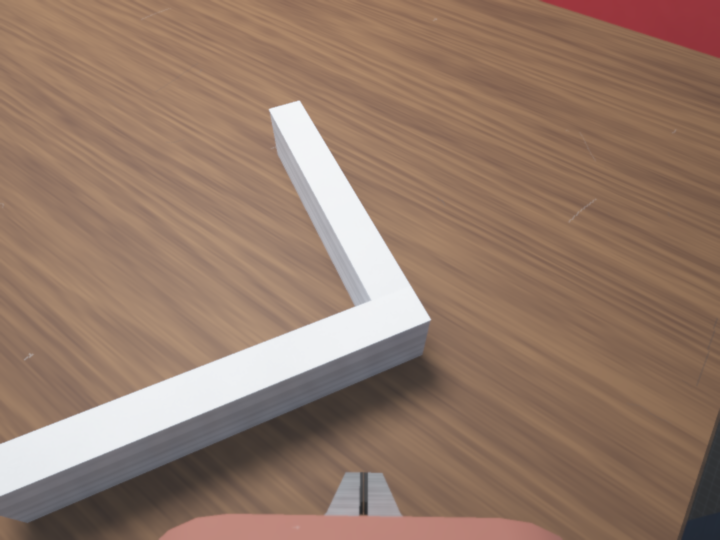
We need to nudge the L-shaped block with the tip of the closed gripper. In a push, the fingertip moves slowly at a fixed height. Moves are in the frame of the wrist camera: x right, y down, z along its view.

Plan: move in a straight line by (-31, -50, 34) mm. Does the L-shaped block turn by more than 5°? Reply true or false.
false

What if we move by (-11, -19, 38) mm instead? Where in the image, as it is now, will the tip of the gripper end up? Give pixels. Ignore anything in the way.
(336, 394)

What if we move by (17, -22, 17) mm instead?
(409, 399)

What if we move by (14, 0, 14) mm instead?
(401, 461)
